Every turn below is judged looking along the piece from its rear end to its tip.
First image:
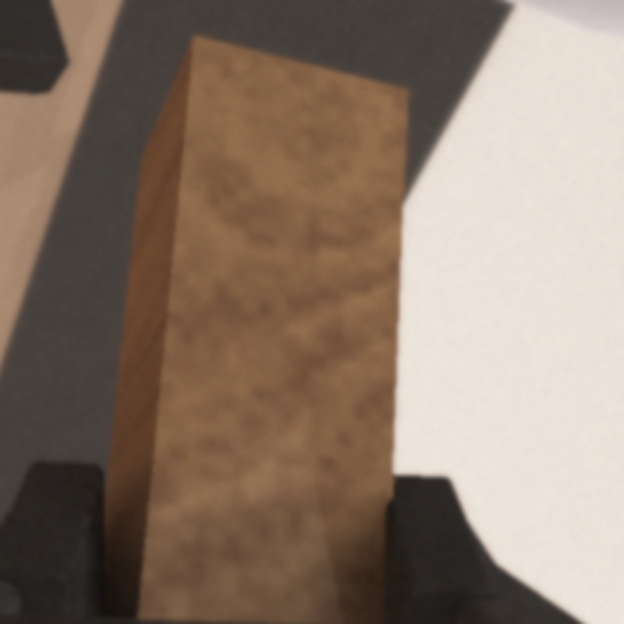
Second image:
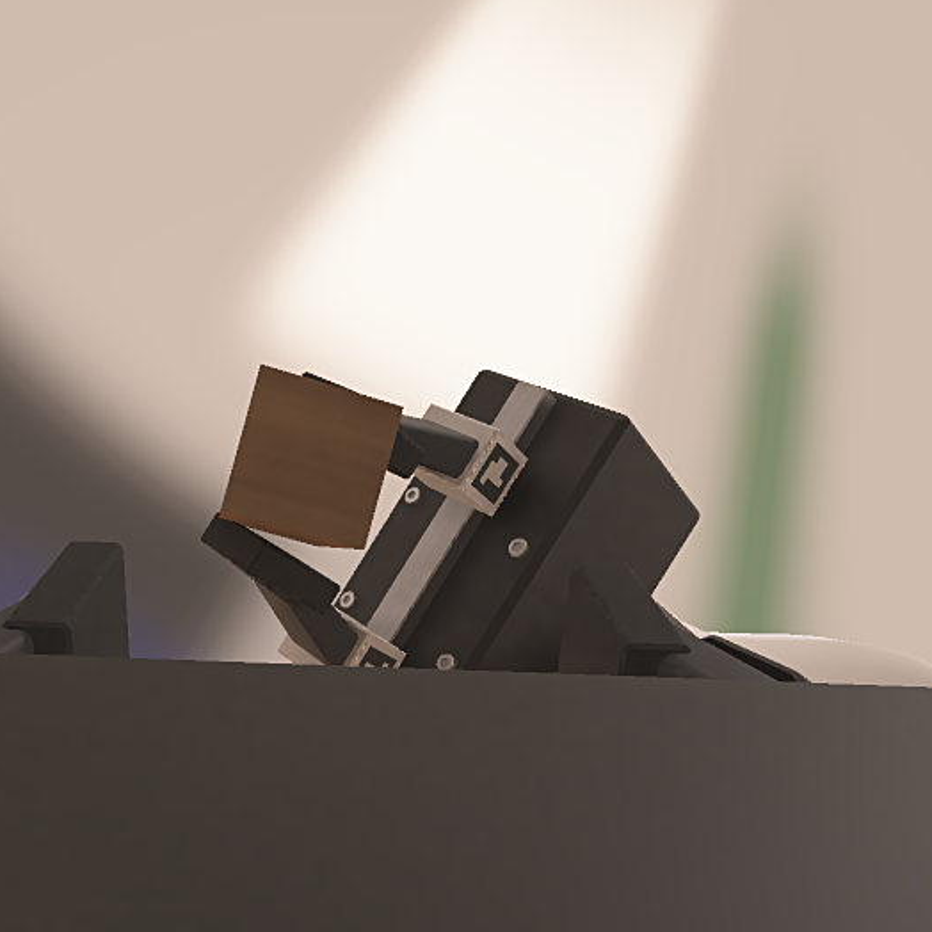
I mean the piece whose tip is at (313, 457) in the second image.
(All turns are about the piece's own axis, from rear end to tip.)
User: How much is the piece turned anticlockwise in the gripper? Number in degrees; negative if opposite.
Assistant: -16
